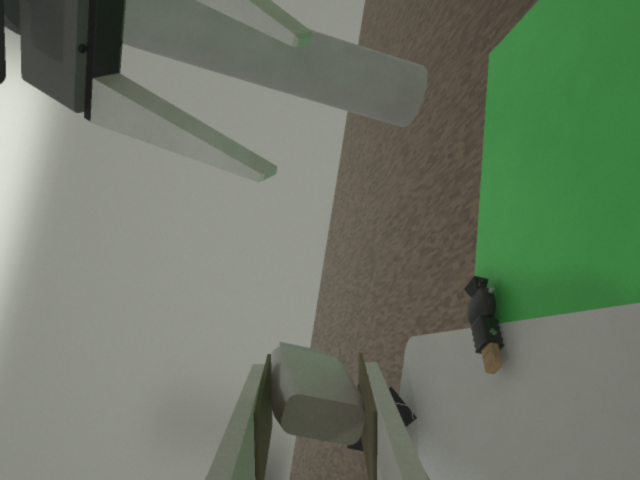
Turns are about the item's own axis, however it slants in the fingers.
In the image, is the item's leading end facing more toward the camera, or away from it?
away
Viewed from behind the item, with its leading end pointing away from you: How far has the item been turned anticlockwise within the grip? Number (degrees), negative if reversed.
-15
